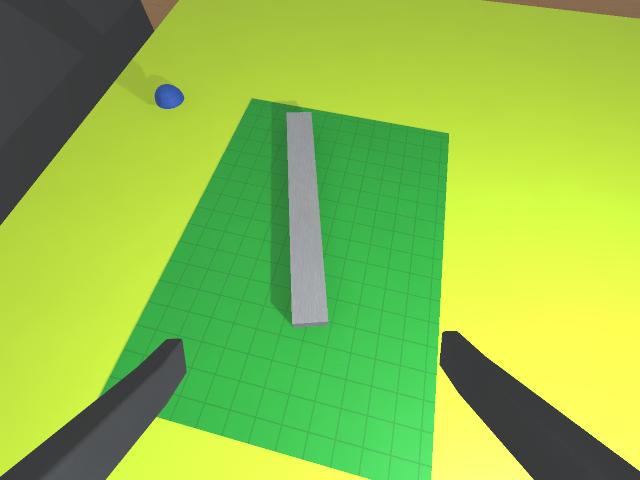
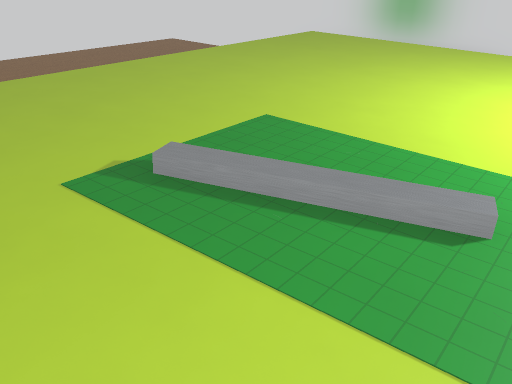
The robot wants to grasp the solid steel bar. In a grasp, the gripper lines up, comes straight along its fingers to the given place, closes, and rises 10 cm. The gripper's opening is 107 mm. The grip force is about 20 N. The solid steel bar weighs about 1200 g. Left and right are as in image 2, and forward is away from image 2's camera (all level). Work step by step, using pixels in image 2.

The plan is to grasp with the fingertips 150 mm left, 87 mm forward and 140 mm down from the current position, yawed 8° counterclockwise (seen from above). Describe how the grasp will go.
Open fingertips: [312, 192] and [329, 146]
Their height above the table: 12 mm
Way in: clear.
The fingers overlap it by 15 mm from their tips.
Width at the pads: 32 mm
Once gripped, the pads press on it head-on.
Weight: about 1200 g
Center of mass: [311, 184]
The pads can hold that.
Answer: It's held firmly, and lifts cleanly.
